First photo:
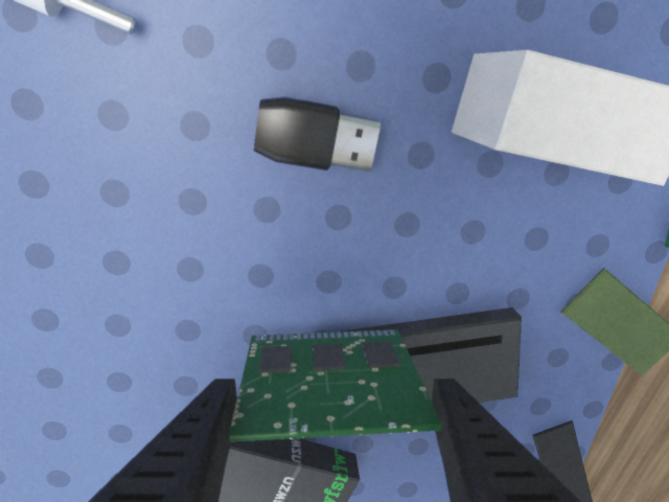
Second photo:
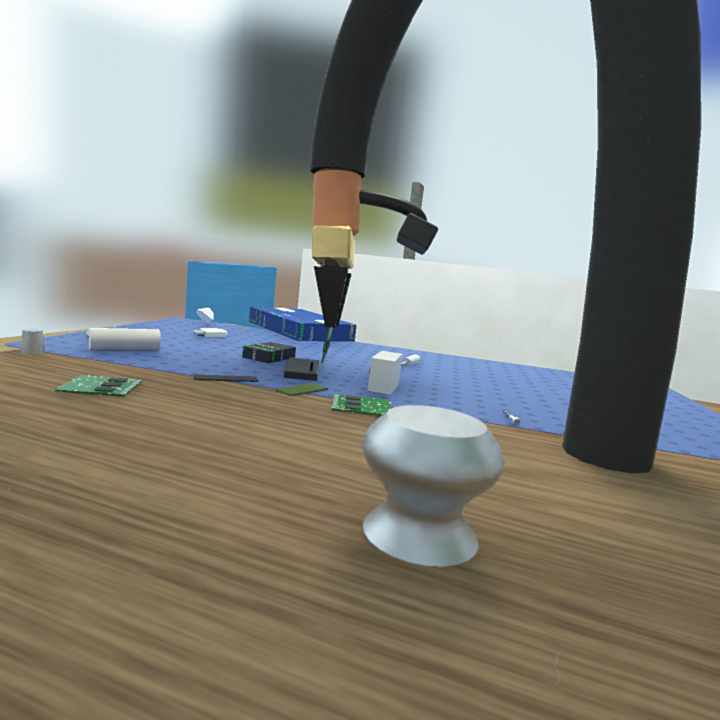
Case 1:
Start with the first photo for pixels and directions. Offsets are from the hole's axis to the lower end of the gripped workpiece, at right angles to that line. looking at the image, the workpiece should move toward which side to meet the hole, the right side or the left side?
the right side
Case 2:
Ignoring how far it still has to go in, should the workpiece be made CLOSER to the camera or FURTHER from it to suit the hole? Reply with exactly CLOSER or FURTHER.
FURTHER
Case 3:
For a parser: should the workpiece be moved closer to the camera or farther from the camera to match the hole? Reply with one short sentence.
It should be moved farther from the camera.
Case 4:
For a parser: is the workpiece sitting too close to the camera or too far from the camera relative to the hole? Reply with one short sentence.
It is too close to the camera.
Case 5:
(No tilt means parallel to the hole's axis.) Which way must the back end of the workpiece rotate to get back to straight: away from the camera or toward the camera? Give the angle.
Away from the camera, 5.9°
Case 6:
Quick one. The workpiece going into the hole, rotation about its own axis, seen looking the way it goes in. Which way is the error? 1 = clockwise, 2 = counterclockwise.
1
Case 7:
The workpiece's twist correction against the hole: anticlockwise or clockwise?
The twist correction is anticlockwise.
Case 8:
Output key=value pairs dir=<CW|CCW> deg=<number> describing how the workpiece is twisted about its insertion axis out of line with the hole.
dir=CW deg=5.8
